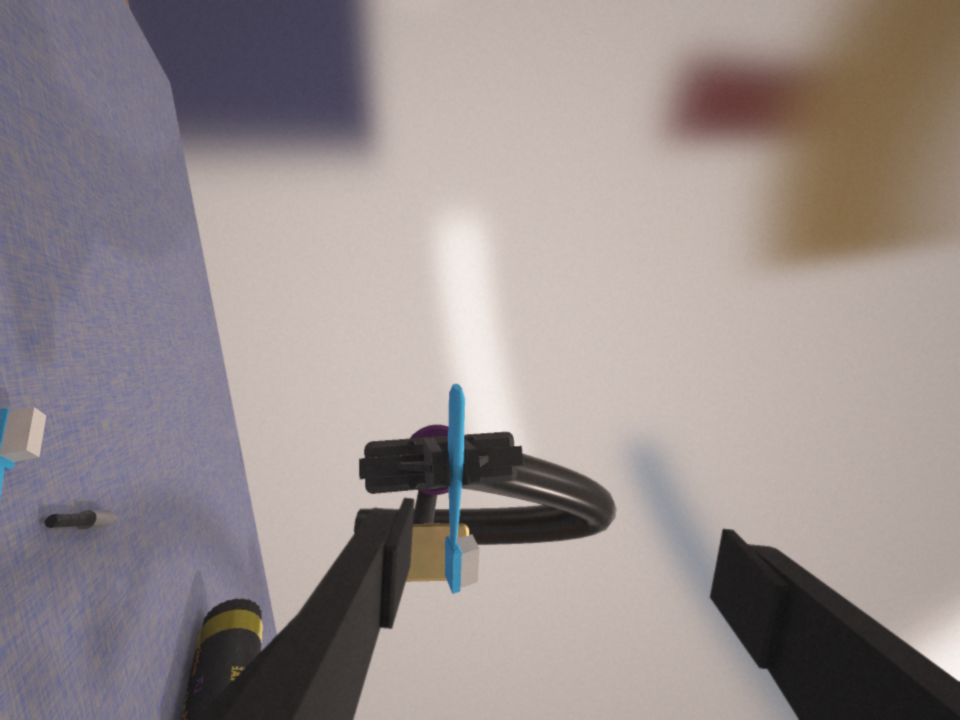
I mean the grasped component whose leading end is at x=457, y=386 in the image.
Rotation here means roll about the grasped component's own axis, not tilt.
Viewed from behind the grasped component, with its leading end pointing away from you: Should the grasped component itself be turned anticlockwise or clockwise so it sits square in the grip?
Anticlockwise

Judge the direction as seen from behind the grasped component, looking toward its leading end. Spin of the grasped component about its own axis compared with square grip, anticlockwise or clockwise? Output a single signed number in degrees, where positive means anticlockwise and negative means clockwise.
-13
